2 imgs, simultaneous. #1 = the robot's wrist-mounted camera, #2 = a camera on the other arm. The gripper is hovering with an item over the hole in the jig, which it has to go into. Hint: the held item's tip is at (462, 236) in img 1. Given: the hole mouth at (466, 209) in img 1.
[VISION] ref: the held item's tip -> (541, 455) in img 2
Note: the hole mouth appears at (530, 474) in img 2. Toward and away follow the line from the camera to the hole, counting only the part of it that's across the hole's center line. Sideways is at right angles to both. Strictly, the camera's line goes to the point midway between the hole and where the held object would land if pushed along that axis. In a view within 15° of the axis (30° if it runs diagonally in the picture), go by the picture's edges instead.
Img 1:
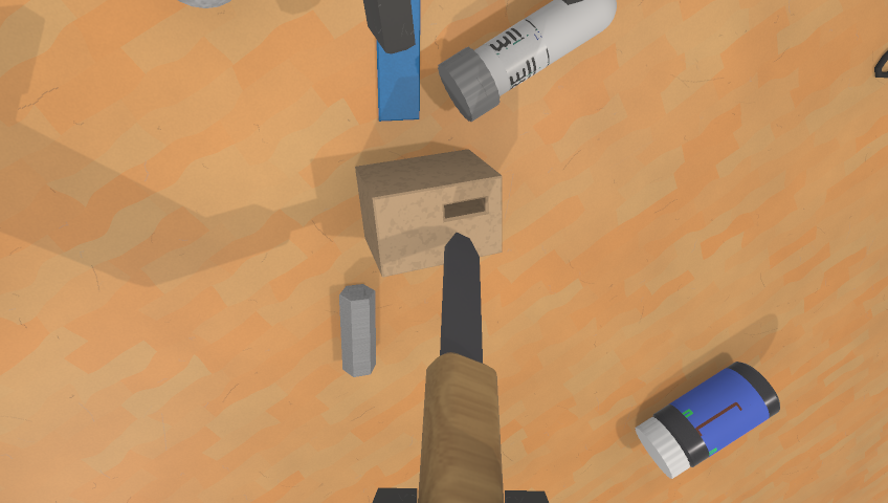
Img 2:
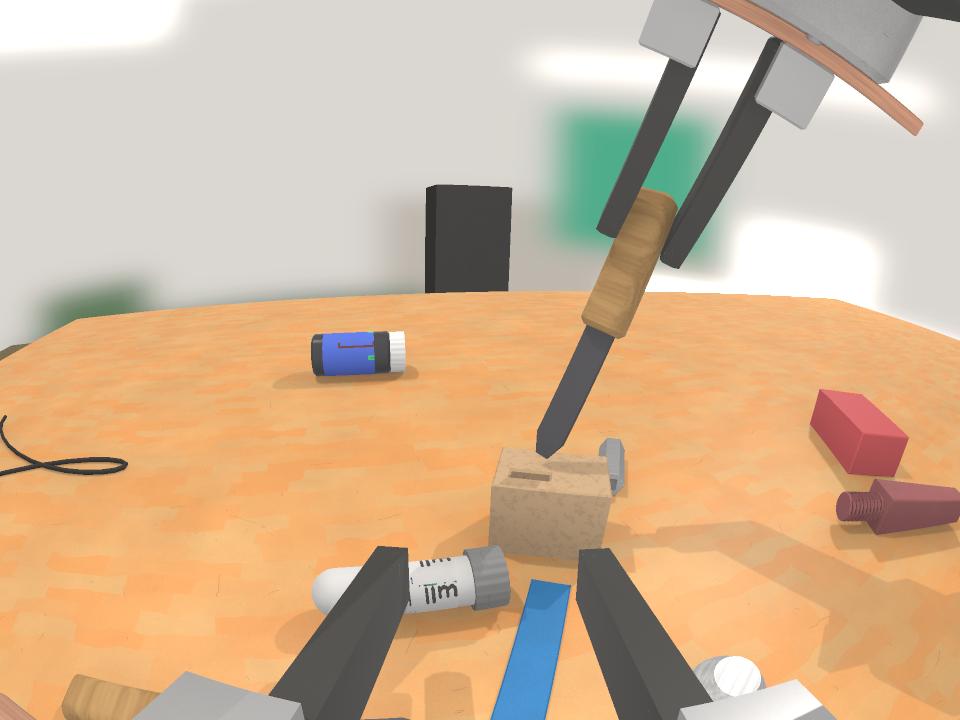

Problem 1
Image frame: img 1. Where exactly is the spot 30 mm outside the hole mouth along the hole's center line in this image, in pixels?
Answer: (500, 246)
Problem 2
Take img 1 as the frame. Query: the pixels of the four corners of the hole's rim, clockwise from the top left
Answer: (444, 205), (486, 198), (486, 212), (445, 219)
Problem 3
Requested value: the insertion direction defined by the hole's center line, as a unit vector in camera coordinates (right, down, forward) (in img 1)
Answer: [-0.31, -0.44, 0.84]
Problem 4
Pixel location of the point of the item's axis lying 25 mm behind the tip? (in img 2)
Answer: (568, 399)
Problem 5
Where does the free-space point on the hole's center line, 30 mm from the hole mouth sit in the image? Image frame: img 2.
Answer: (536, 405)
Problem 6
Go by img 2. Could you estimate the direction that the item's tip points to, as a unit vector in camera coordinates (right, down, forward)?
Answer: [-0.40, 0.91, 0.13]
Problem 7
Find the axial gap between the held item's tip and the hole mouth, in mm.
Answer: 4.9
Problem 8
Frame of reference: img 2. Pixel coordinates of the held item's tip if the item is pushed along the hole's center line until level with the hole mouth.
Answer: (540, 465)
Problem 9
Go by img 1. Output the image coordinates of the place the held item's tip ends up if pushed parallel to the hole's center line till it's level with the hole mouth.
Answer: (457, 230)
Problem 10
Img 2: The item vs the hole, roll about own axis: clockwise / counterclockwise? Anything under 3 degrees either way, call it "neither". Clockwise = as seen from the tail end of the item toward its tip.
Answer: Clockwise
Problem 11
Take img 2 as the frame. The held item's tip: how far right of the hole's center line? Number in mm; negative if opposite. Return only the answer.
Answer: 3.6
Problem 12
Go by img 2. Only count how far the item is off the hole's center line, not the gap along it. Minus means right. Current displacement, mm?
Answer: -3.6 mm
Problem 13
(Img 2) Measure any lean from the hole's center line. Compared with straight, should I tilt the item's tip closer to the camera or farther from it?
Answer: Farther from the camera.
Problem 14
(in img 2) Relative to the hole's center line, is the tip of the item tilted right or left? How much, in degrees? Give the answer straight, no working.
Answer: 20 degrees left
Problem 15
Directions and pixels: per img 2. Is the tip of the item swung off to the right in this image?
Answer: No.
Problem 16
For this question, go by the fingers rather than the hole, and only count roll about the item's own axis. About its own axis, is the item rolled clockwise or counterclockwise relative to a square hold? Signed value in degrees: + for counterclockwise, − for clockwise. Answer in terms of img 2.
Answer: -31
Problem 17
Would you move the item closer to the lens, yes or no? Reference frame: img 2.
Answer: Yes
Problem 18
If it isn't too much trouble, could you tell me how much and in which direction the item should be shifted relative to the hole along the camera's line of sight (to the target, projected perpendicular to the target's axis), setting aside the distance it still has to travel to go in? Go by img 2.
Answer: 7.5 mm toward the camera
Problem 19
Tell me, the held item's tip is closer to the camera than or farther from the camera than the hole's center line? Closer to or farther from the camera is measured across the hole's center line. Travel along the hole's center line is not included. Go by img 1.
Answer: Farther
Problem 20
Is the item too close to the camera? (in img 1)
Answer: No.
